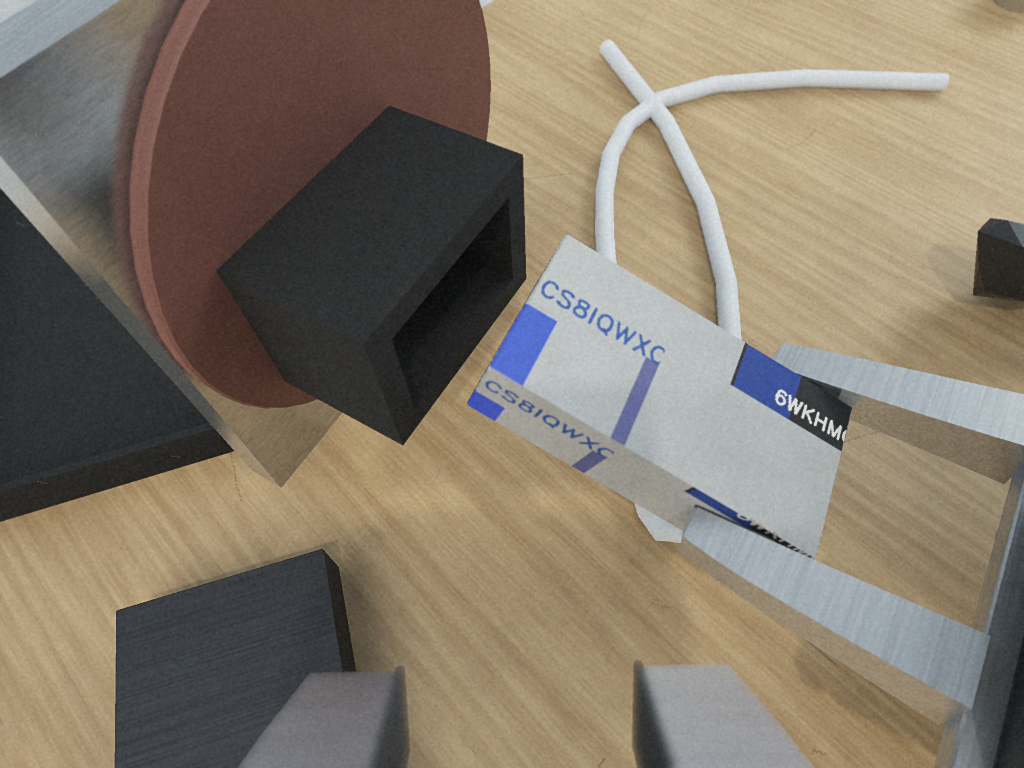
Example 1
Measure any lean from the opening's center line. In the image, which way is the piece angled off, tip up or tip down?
Tip up
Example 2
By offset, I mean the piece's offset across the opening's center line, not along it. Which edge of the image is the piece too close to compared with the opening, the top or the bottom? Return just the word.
top
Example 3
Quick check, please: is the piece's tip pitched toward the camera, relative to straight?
Yes
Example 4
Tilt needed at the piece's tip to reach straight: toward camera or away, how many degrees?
Away, 19.9°
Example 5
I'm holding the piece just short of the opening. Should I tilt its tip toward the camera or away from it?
Away from the camera.
